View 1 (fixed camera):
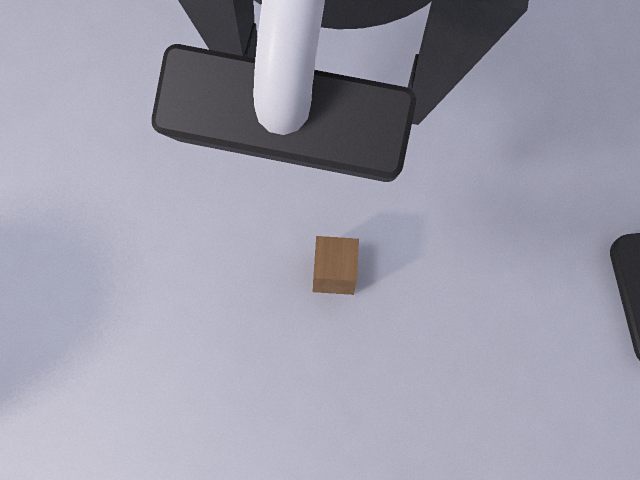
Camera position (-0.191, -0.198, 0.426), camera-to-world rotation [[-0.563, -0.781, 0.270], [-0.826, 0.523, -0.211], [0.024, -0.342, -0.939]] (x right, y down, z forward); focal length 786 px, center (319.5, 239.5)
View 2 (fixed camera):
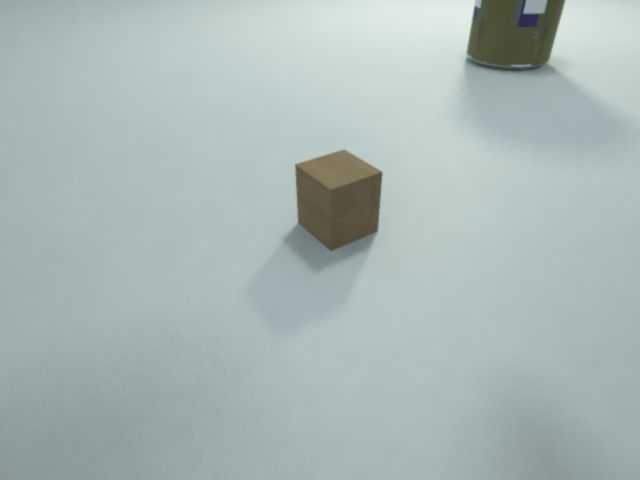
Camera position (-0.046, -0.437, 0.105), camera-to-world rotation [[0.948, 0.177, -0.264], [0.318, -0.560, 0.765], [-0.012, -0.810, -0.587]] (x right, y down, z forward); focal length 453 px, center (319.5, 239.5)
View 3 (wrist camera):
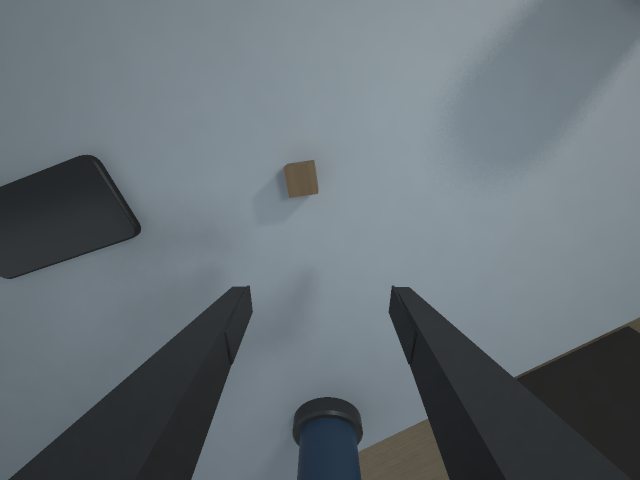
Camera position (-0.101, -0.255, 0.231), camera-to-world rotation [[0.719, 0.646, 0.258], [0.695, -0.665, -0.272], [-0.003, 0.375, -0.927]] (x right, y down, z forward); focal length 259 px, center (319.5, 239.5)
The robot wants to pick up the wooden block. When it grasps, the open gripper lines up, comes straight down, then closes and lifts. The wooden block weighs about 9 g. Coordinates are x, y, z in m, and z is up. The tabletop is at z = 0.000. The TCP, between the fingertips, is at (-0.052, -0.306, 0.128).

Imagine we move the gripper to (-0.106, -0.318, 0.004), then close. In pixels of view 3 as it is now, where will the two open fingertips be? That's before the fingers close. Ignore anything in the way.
(229, 187) and (304, 187)

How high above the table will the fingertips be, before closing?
0.004 m

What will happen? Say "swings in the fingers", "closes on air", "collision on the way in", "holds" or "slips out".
collision on the way in
